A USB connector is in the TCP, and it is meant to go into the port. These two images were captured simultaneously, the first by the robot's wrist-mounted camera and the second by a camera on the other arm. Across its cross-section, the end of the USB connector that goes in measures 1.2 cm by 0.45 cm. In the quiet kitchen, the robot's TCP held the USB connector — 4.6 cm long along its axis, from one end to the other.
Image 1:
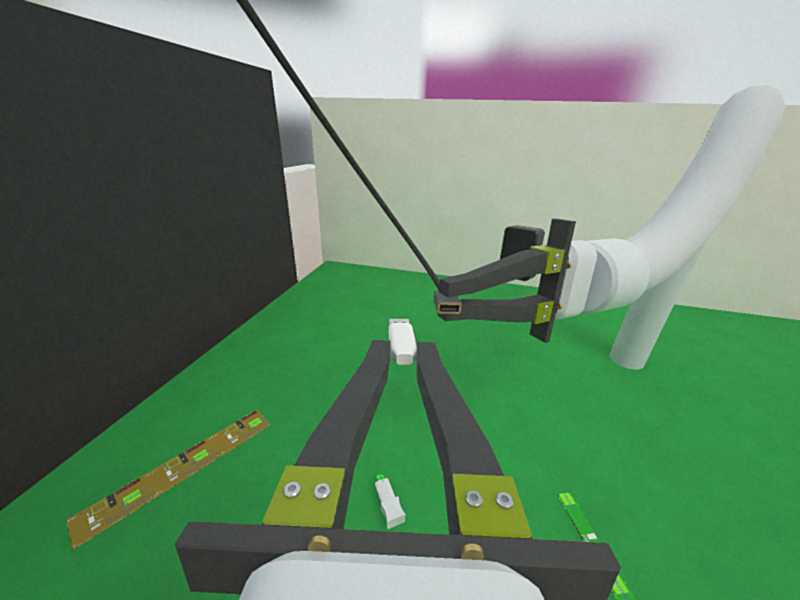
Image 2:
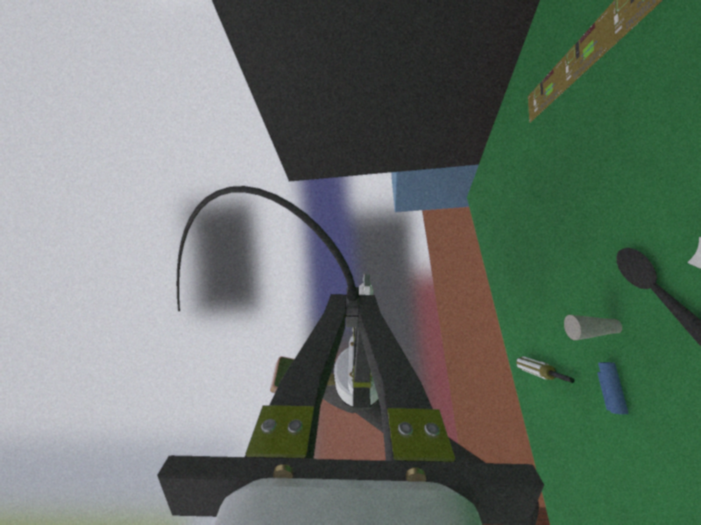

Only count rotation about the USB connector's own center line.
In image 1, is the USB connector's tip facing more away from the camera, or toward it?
away

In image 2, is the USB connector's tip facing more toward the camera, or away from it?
toward
